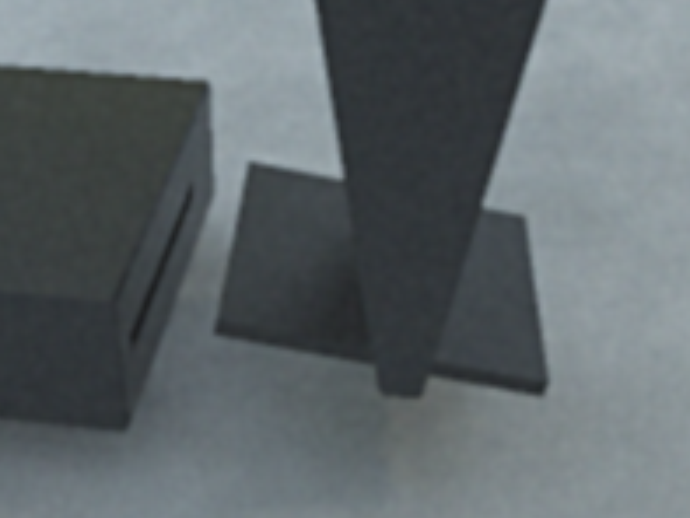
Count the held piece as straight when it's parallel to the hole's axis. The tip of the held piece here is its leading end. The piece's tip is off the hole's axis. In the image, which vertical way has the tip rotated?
Up
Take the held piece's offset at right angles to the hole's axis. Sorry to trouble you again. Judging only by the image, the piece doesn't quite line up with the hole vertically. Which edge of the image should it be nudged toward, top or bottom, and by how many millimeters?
Bottom, 4.7 mm
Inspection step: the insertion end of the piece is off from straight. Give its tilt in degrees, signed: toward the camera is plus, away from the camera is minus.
9°
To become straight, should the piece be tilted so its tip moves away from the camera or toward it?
It should be tilted so its tip moves away from the camera.
